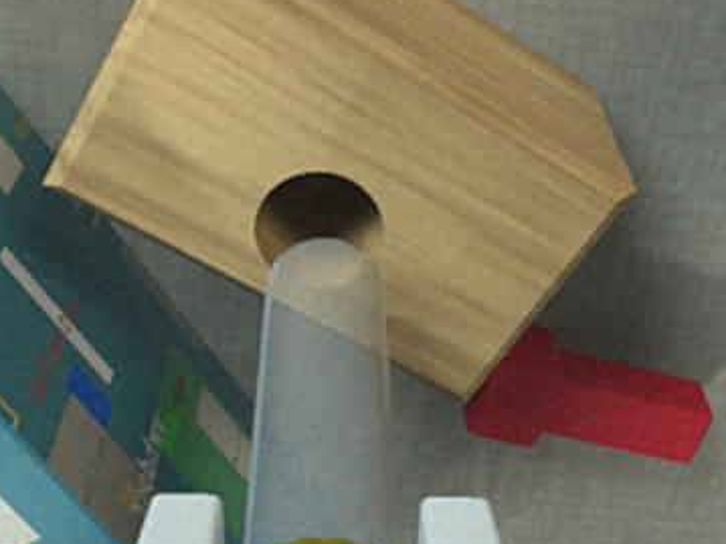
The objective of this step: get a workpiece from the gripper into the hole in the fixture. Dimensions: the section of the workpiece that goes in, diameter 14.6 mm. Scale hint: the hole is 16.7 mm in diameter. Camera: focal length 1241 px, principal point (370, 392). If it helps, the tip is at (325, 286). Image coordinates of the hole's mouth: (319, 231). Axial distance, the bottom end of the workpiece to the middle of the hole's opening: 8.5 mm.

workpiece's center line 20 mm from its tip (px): (324, 377)
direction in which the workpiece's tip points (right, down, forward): [-0.02, -0.57, 0.82]
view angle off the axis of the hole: 27°
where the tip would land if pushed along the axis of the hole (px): (327, 254)
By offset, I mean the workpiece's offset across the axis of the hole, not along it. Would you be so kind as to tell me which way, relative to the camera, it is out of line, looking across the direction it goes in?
Away from the camera
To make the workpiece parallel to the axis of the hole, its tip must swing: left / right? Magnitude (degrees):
1° right
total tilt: 1°
